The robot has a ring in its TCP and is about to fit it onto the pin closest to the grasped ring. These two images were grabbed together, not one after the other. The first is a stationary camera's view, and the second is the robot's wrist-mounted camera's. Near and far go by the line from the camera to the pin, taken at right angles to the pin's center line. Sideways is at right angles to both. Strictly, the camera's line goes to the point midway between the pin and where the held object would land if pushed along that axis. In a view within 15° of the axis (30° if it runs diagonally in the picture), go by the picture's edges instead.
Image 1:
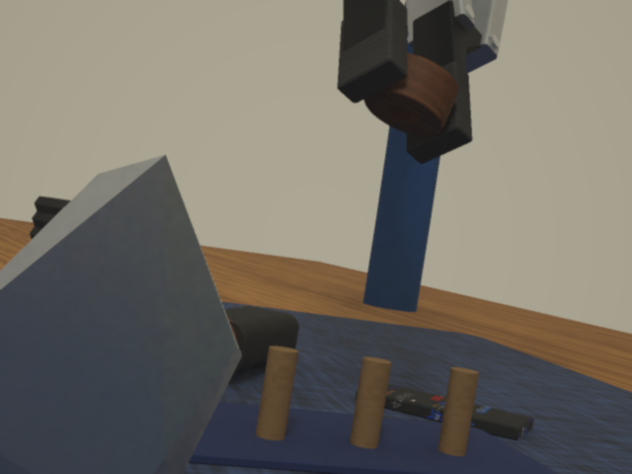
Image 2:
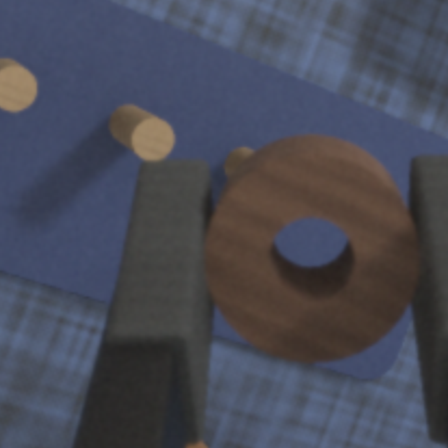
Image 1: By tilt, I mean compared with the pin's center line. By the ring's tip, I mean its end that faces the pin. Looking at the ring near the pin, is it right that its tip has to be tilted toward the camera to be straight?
No
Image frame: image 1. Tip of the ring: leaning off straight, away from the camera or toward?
Toward
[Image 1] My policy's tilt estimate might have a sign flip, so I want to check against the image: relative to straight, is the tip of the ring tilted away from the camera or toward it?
The tip is tilted toward the camera.
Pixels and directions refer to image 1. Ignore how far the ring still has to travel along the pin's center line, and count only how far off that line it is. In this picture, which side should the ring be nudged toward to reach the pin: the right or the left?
It should be nudged toward the right.
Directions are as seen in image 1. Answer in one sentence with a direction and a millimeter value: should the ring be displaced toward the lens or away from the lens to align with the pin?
It should be displaced 2 mm away from the lens.
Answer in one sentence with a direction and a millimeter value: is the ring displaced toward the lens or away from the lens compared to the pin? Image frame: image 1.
It is displaced 2 mm toward the lens.
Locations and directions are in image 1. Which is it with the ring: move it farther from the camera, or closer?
Move it farther from the camera, 2 mm.
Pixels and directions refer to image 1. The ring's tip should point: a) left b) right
b
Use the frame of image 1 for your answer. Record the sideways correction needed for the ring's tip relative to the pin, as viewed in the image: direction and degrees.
Right, 14°
